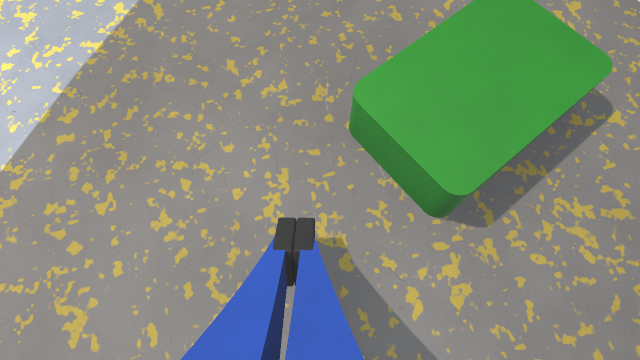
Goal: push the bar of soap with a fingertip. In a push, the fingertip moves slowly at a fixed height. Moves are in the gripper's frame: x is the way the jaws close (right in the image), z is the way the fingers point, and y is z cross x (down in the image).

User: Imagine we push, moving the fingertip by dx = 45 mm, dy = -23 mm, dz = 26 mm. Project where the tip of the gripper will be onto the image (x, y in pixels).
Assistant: (410, 150)

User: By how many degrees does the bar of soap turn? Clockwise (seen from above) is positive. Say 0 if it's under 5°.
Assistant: 0
